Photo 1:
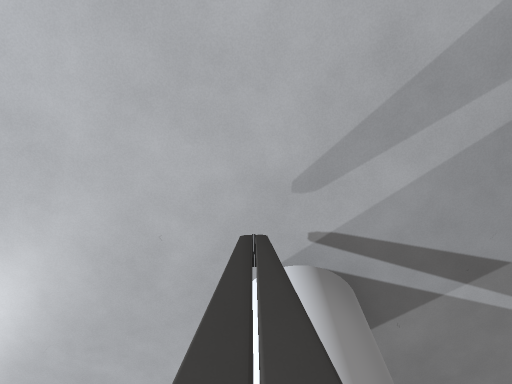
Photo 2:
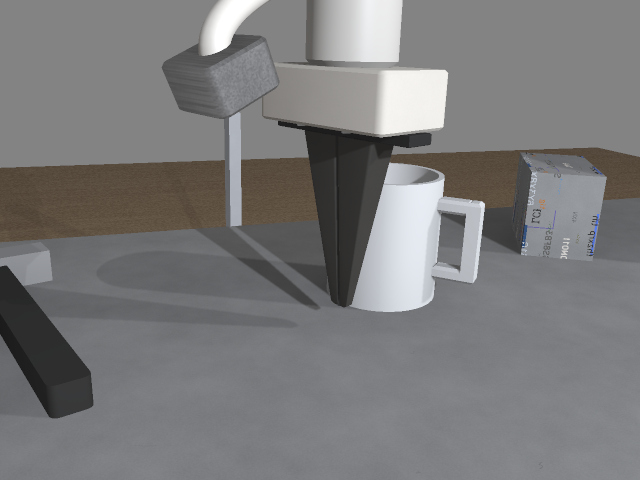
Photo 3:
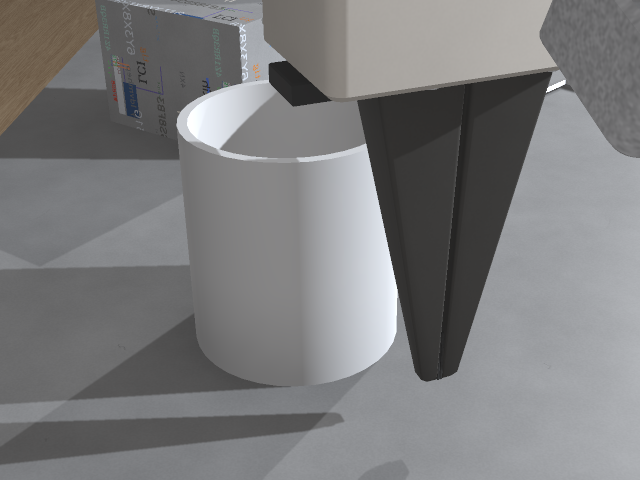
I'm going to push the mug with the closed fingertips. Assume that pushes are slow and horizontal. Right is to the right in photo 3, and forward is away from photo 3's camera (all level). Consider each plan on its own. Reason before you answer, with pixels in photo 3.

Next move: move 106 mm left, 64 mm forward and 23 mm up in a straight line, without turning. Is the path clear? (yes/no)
Path of the gripper's tip: [435, 375] to [134, 223]
Height above the table: 16 mm to 39 mm
After 28 mm, a finger hits the mug at [310, 161].
Answer: no

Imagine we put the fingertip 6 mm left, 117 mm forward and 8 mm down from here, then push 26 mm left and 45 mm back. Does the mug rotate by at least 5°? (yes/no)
Center of mass: [306, 236]
Path: [392, 226] to [334, 281]
Looking along the push, its line passes 1 mm left of the center of mass.
That leaves almost no lever to turn it.
Answer: no

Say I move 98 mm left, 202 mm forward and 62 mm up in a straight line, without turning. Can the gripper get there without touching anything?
Path of the gripper's tip: [435, 375] to [192, 15]
Height above the table: 16 mm to 78 mm
After 24 mm, a finger hits the mug at [346, 154].
Answer: No

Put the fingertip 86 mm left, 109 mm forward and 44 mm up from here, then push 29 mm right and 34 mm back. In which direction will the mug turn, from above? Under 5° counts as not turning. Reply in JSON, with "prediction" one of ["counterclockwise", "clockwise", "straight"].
Center of mass: [306, 236]
Path: [198, 126] to [268, 159]
Looking along the push, its line passes 1 mm left of the center of mass.
That leaves almost no lever to turn it.
Answer: {"prediction": "straight"}

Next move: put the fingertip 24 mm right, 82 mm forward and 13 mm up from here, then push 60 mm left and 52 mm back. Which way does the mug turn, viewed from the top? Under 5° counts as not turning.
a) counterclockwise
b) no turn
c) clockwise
Center of mass: [306, 236]
Path: [476, 221] to [322, 294]
Looking along the push, its line passes 25 mm left of the center of mass.
Pushing on the left turns it clockwise.
Answer: c
